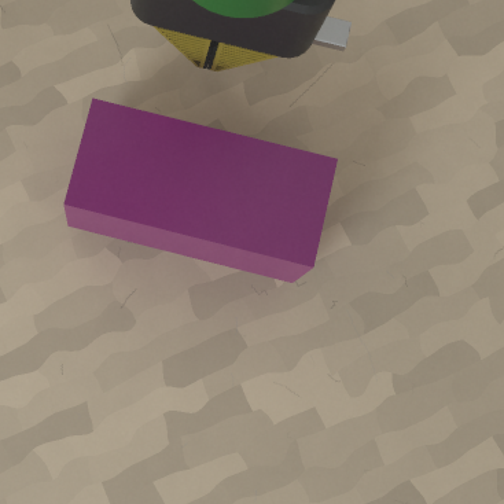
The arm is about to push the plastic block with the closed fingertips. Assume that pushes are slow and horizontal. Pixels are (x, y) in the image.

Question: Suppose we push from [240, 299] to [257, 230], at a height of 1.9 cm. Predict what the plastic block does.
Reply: It slides, and turns counterclockwise by about 20° (seen from above).
